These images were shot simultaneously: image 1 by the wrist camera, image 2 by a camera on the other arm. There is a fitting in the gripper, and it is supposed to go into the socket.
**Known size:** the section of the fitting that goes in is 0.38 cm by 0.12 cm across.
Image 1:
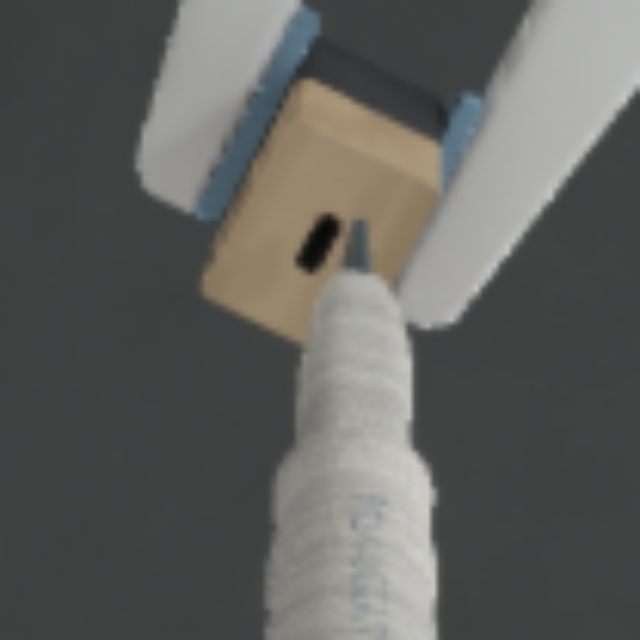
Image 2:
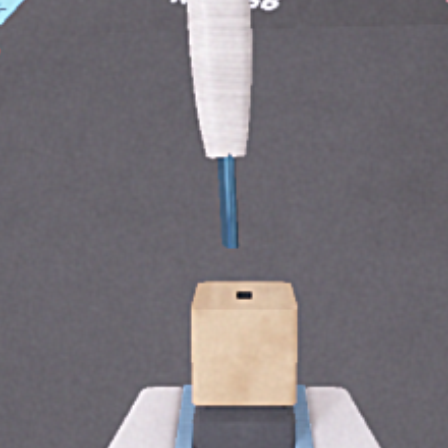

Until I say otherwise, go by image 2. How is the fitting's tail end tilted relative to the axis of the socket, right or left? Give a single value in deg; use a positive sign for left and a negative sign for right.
3
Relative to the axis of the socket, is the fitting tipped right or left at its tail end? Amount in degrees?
3° left
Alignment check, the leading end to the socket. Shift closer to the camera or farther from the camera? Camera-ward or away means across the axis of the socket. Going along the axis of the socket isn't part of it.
farther
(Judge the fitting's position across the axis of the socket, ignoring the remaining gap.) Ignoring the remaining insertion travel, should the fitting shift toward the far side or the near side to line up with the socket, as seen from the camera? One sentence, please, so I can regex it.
It should shift toward the far side.
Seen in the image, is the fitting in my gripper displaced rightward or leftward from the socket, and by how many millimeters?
Leftward, 1.5 mm
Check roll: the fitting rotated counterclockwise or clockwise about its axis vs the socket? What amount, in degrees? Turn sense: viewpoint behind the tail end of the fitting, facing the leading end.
14° counterclockwise
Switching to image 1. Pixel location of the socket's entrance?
(318, 243)
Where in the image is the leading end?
(355, 246)
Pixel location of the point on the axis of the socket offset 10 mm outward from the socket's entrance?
(309, 297)
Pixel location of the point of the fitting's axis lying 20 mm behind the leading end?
(354, 375)
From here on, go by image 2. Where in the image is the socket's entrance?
(244, 295)
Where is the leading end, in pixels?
(230, 246)
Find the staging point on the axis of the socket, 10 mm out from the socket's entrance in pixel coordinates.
(244, 203)
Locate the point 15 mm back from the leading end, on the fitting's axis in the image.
(222, 96)
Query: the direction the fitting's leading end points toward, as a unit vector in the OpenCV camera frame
[0.04, 0.97, 0.23]
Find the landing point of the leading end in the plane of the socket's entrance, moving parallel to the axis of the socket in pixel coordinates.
(230, 300)
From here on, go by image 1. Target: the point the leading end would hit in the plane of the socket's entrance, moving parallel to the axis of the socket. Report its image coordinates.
(359, 217)
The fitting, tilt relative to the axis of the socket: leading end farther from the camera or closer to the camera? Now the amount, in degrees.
1° closer
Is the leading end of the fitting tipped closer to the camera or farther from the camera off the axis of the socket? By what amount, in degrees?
1° closer
